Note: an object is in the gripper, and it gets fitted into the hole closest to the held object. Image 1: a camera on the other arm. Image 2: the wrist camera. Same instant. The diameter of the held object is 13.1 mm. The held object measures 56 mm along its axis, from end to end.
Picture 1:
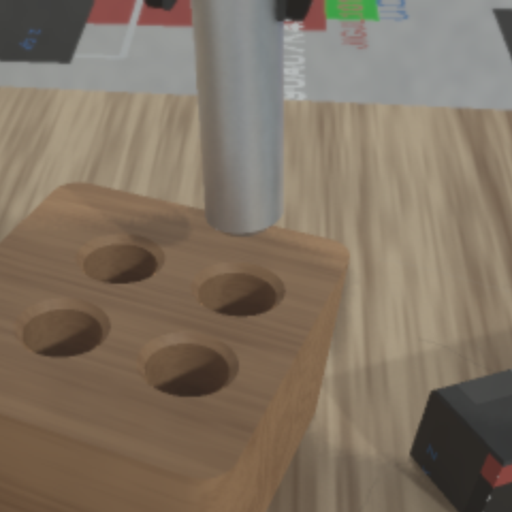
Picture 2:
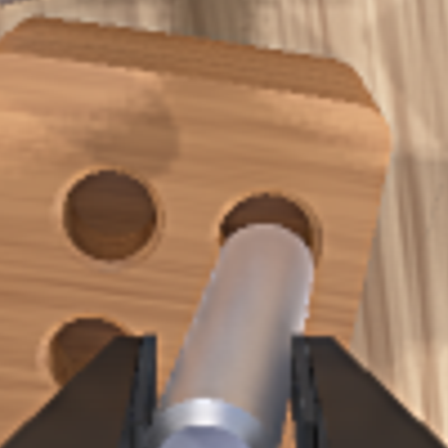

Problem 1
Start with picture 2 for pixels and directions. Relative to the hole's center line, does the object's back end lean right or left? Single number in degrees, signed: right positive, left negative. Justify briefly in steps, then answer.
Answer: Tip at (266, 265)
50 mm back along its center line: (215, 438)
If it were straight, that would be at (283, 436)
The difference has a component of 67.9 px left
At about 10.11 px/mm, that's 67.9 / 10.11 = 6.7 mm
Its back end leans asin(6.7 / 50) = 8° that way, so its tip points right
Answer: -8
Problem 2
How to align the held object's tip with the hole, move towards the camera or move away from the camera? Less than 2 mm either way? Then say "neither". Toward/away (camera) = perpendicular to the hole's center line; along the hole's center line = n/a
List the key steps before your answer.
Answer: Picture 2: tip at (266, 265), hole at (266, 242)
Picture 1: tip at (244, 222), hole at (237, 288)
Let g be the gap along the axis, d the offset away from picture 2's camera, and s the offset to the right in picture 2
s ≈ -0.2 mm
In picture 2 it looks 3.2 mm out along the axis: 0.32 g + 0.95 d = 3.2
In picture 1 it looks 10.9 mm out along the axis: 0.83 g - 0.56 d - 0.02 s = 10.9
Solving: g = 12.5 mm, d = -0.9 mm
Answer: neither
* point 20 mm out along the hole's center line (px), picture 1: (250, 183)
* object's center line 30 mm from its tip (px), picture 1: (238, 34)
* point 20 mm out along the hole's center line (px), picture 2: (271, 290)
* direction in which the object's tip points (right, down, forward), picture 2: [0.13, -0.45, 0.88]
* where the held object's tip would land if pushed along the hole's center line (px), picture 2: (263, 236)
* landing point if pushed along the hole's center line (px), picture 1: (237, 285)
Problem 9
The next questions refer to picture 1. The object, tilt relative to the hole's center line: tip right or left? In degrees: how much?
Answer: right, 8°
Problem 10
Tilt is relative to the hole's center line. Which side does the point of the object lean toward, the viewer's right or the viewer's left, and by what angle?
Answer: The viewer's right, 8°
